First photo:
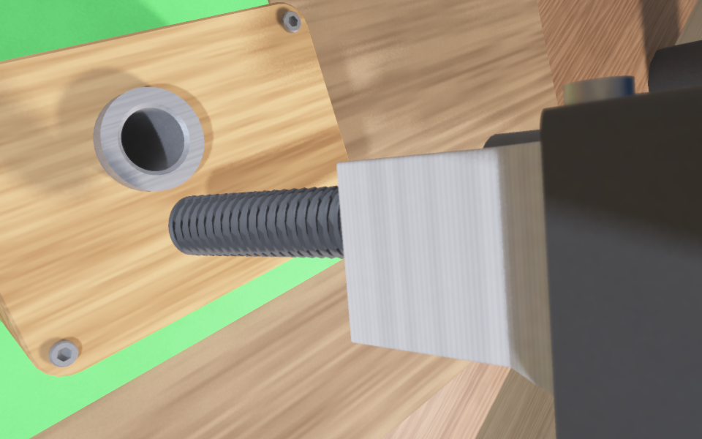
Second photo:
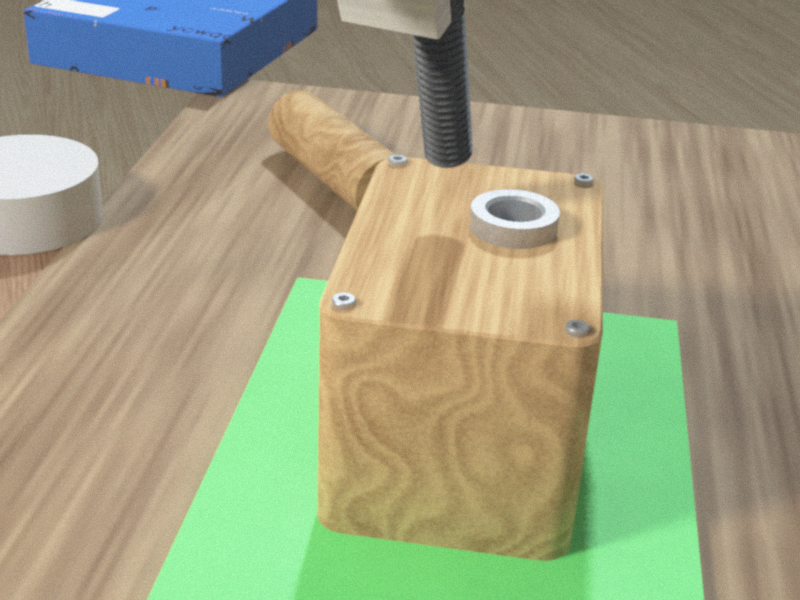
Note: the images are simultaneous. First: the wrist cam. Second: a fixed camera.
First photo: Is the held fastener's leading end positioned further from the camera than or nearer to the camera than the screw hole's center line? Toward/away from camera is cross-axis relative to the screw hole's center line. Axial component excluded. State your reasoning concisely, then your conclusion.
The first photo: tip at (191, 225), screw hole at (155, 139)
The second photo: tip at (448, 153), screw hole at (515, 208)
Let g be the gap along the axis, d the offset away from the first photo's camera, and s the offset downward in the first photo
s ≈ 17.8 mm
In the first photo it looks 1.4 mm out along the axis: 0.34 g + 0.92 d - 0.2 s = 1.4
In the second photo it looks 11.7 mm out along the axis: 0.9 g - 0.41 d + 0.13 s = 11.7
Solving: g = 11.0 mm, d = 1.3 mm
=> Further
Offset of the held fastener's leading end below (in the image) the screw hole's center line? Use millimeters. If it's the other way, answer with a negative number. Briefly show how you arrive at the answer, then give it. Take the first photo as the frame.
Tip at (191, 225), screw hole at (155, 139)
Gap along the axis ≈ 11.1 mm
Pushed straight in, it lands at (170, 223)
Its miss has a component of 85.6 px toward the bottom of the picture
Scale that way ≈ 4.82 px/mm
Offset = 85.6 / 4.82 = 17.8 mm
=> 17.8
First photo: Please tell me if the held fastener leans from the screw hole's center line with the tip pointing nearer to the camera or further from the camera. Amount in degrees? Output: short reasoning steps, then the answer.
Tip at (191, 225)
30 mm back along its center line: (314, 222)
If it were straight, that would be at (267, 231)
The difference has a component of 53.2 px further from the camera
At about 5.38 px/mm, that's 53.2 / 5.38 = 9.9 mm
Its rear end leans asin(9.9 / 30) = 19° that way, so its tip points nearer to the camera
=> Nearer, 19°
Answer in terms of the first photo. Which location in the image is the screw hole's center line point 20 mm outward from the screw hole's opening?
(193, 129)
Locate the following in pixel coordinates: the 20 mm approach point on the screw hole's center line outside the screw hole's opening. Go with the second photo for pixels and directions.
(523, 131)
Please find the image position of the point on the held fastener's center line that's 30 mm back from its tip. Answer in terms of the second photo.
(440, 51)
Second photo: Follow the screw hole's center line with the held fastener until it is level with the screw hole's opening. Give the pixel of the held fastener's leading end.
(445, 194)
